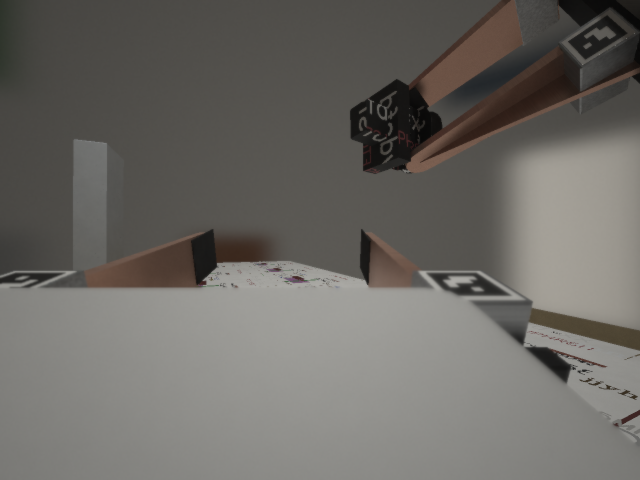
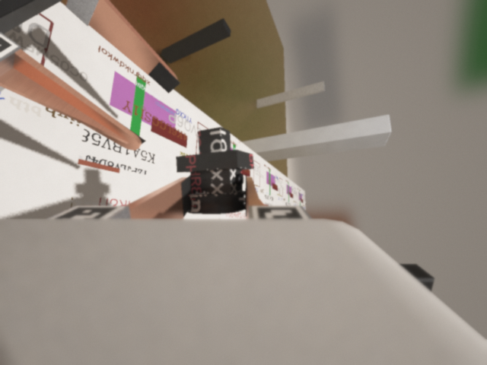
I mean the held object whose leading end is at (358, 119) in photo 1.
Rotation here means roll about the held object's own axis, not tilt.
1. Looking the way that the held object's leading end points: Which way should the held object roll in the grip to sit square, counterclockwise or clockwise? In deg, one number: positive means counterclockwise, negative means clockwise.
-22.9
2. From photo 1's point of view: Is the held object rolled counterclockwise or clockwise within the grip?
clockwise
